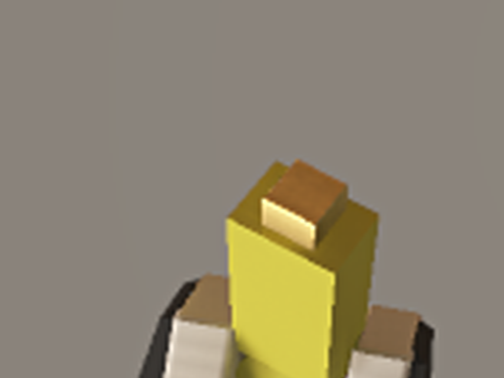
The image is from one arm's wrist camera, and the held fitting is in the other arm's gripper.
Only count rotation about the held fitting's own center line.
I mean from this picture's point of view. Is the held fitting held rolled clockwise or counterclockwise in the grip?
clockwise
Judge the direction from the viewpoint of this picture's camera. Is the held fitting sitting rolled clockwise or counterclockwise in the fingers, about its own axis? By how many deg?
clockwise, 18.6°
